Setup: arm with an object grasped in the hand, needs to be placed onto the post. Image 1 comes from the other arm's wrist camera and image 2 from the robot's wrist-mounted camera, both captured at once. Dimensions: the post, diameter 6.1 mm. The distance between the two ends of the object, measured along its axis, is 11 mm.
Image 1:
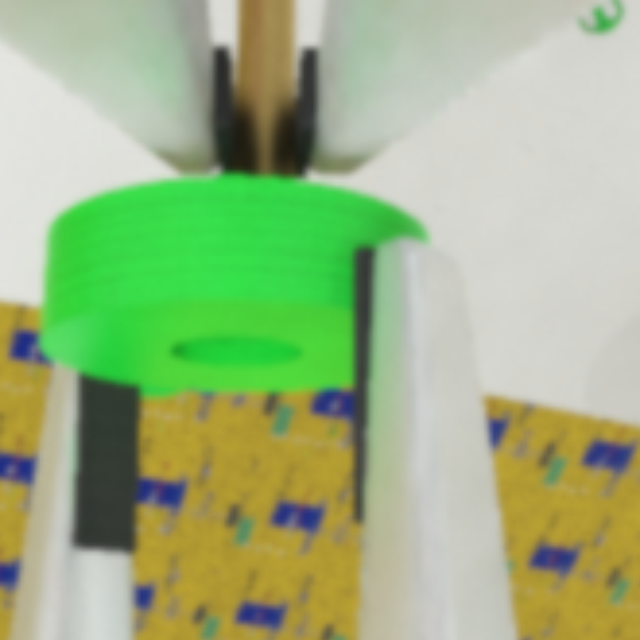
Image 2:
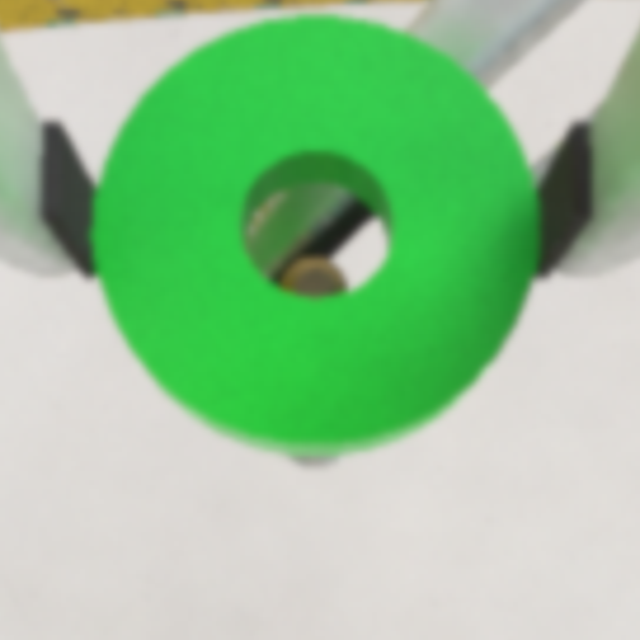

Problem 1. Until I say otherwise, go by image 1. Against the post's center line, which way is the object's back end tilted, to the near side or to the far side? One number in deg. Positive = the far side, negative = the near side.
0
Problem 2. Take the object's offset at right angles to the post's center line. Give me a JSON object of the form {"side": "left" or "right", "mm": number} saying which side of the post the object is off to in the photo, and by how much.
{"side": "left", "mm": 2}
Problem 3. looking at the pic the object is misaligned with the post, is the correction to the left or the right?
to the right
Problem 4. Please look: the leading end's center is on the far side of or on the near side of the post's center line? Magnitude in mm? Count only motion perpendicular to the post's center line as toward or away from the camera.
2 mm to the near side
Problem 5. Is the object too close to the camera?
Yes.
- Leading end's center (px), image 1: (238, 242)
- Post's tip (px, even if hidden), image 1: (262, 248)
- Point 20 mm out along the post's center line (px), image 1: (259, 451)
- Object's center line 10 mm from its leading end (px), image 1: (236, 344)
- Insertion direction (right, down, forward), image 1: [0.01, -0.99, 0.15]
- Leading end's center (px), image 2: (315, 251)
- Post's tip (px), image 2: (314, 288)
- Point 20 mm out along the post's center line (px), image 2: (314, 239)
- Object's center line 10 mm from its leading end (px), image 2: (316, 225)
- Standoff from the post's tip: 0 mm
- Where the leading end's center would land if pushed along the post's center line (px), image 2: (315, 251)
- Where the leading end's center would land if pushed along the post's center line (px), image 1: (238, 240)
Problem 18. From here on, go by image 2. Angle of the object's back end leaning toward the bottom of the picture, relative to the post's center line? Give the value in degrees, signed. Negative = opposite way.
0
